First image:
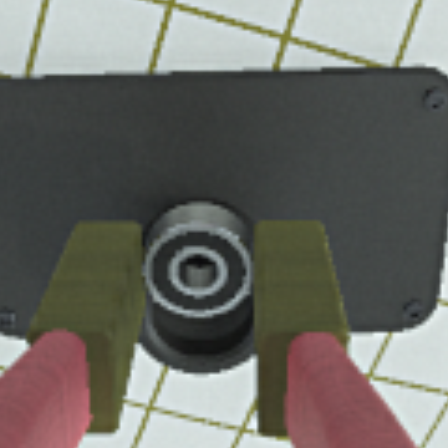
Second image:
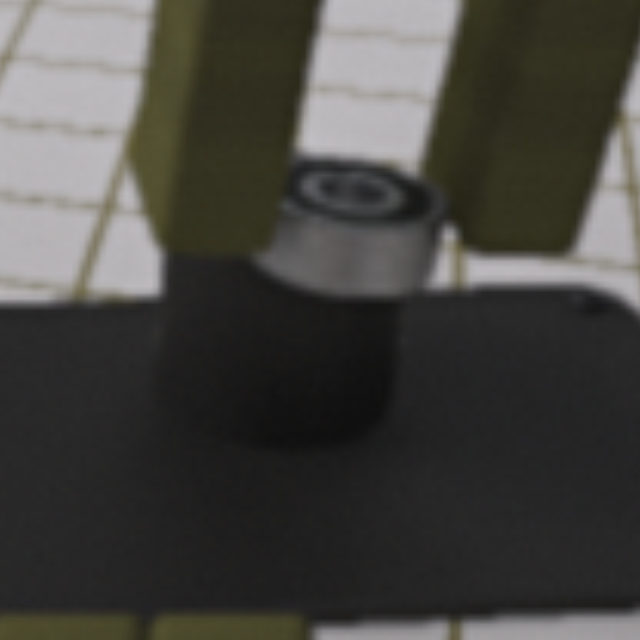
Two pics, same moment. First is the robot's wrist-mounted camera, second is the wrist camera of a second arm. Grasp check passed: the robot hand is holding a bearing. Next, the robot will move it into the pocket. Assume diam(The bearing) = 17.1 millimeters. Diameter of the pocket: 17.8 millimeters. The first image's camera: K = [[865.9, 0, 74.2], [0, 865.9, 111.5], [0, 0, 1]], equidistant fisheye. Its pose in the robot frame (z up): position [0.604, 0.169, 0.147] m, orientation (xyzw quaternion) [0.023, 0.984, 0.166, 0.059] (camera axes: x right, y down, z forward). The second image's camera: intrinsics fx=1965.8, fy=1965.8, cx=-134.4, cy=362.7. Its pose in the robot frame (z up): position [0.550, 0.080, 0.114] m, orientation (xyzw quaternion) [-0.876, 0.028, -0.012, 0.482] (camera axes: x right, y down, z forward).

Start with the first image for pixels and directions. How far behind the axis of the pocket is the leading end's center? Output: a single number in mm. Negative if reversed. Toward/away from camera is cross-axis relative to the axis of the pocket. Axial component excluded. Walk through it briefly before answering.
The first image: leading end at (199, 250), pocket at (203, 317)
The second image: leading end at (340, 253), pocket at (292, 203)
Let g be the gap along the axis, d the offset away from the first image's camera, and s the offset to the right in the first image
s ≈ -0.2 mm
In the first image it looks -10.6 mm out along the axis: 0.54 g + 0.84 d = -10.6
In the second image it looks -4.1 mm out along the axis: 0.89 g + 0.43 d - 0.15 s = -4.1
Solving: g = 2.1 mm, d = -14.0 mm
Answer: -14.0
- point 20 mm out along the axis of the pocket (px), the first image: (206, 390)
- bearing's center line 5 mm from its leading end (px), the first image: (198, 267)
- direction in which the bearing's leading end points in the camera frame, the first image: [0.16, -0.38, 0.91]
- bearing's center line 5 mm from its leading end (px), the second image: (350, 203)
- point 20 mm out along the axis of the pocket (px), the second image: (316, 10)
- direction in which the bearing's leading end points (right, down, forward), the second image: [-0.05, 0.87, 0.48]
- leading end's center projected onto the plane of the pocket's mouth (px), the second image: (338, 274)
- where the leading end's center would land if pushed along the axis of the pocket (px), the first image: (199, 244)
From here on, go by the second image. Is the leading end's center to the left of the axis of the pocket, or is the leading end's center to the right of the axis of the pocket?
right
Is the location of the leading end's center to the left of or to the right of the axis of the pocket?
right
